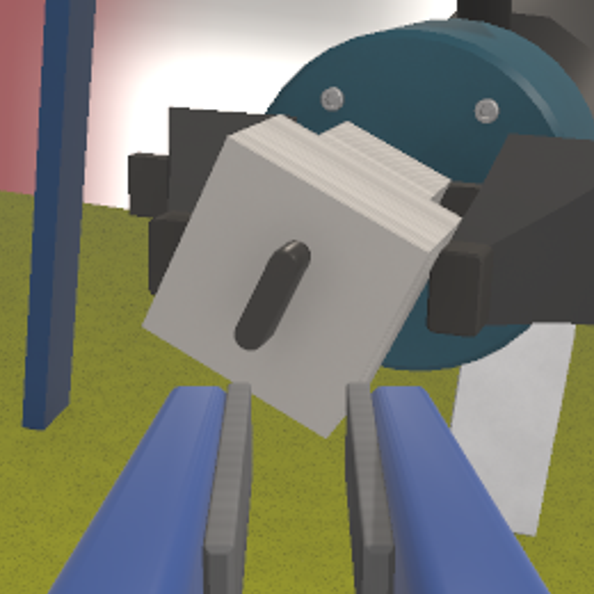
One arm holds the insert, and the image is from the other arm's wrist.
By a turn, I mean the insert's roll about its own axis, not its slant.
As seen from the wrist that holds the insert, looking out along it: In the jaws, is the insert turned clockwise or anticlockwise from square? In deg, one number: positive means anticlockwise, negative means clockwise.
25
